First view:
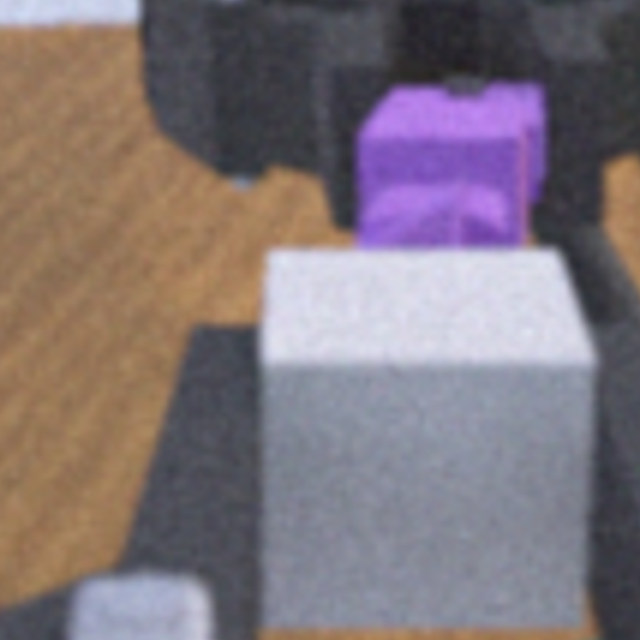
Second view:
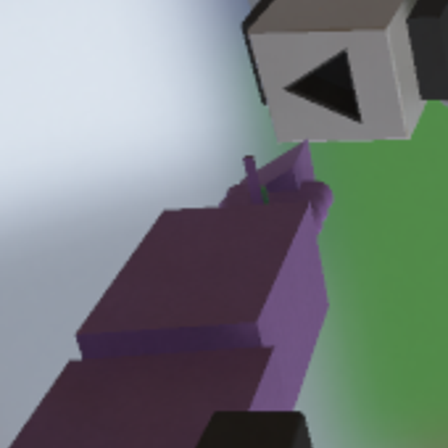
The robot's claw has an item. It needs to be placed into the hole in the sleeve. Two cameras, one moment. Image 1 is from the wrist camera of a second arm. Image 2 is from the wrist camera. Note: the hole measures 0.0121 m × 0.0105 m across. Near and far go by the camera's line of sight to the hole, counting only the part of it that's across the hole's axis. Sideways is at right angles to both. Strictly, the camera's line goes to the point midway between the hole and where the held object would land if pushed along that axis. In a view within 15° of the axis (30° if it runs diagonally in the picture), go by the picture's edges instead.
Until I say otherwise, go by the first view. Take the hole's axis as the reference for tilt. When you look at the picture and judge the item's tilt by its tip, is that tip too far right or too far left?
The tip is too far left.

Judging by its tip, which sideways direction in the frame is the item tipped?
Left

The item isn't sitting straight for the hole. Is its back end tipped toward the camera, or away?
Away

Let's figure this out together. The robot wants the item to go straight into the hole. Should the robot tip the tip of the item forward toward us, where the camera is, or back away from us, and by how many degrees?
Back away from us, 7 degrees.

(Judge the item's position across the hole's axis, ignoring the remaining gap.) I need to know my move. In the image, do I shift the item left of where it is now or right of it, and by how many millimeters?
Left of it, 2.4 mm
